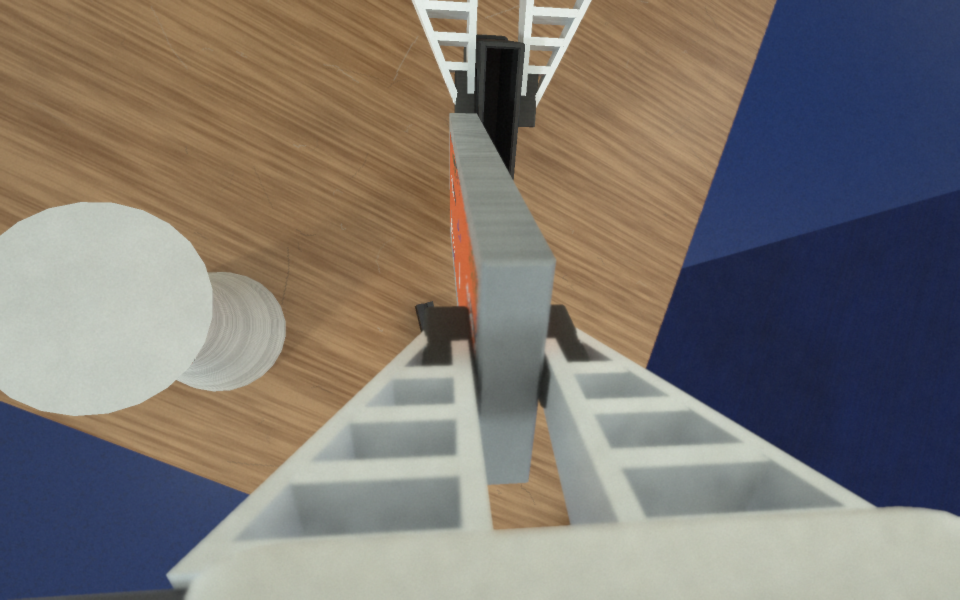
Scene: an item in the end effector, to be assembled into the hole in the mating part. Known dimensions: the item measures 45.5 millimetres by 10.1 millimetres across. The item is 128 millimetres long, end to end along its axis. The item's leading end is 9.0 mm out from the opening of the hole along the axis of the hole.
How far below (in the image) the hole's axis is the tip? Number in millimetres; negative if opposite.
19.6
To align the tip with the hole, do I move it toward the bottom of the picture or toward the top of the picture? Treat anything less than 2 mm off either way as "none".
up
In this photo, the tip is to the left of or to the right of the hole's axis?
left
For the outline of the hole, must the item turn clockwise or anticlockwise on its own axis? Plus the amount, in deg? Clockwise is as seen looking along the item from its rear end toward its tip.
clockwise, 1.2°
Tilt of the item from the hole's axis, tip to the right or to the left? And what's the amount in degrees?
0.0°
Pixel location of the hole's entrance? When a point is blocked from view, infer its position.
(498, 117)
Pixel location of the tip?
(462, 174)
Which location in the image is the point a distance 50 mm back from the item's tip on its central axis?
(472, 219)
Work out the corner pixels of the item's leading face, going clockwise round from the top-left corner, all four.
(450, 114), (474, 114), (472, 227), (451, 227)
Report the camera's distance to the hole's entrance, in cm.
19.6 cm
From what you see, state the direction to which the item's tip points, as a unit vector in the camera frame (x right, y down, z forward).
[-0.09, -0.51, 0.85]
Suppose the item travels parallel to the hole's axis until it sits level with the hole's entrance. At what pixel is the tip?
(461, 168)
